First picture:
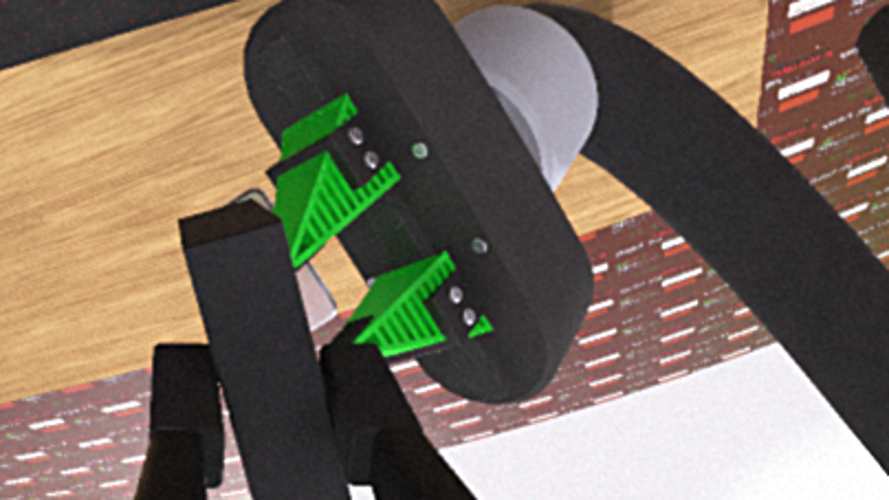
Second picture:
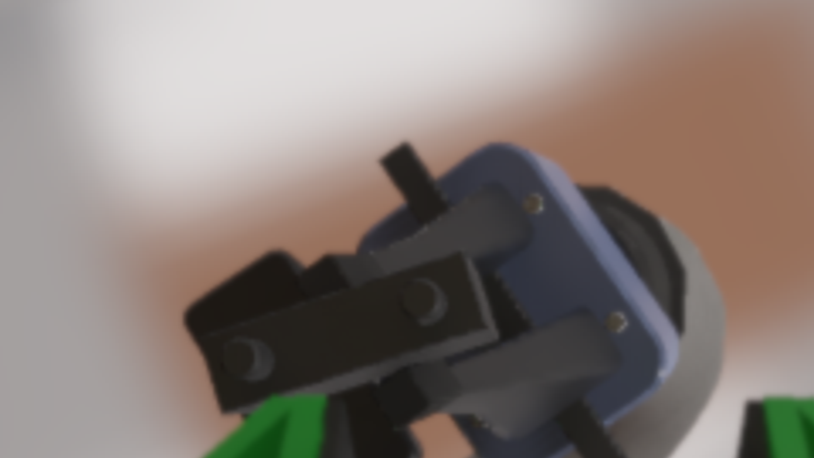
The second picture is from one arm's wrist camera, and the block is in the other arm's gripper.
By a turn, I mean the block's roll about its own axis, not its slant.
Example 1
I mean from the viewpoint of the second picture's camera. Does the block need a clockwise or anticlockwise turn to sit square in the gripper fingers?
Anticlockwise
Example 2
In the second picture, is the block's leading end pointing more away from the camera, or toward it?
Toward
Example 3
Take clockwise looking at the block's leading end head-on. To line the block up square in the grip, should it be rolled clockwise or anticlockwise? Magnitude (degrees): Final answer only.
Anticlockwise, 16 deg
